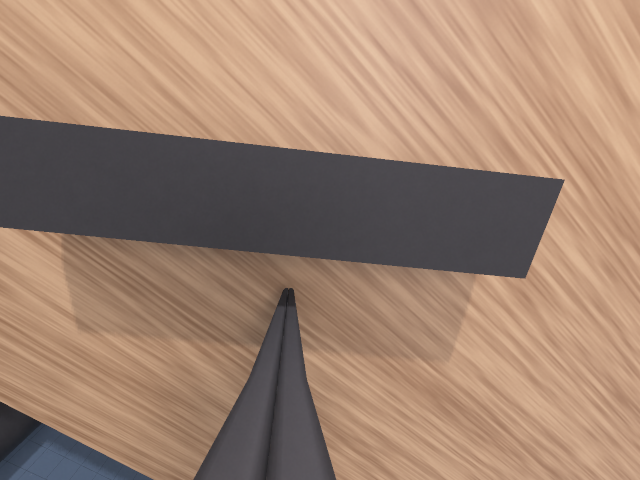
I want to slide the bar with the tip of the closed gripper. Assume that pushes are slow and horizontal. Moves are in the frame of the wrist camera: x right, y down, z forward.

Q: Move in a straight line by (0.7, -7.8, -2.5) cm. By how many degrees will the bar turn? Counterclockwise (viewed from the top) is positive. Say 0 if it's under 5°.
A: 24

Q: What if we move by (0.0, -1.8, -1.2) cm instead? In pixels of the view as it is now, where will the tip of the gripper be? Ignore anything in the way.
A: (285, 259)

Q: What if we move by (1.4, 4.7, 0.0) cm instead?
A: (315, 378)

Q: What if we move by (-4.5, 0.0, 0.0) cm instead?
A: (205, 291)

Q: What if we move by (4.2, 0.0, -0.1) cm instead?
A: (366, 291)

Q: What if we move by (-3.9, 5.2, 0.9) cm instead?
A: (224, 377)
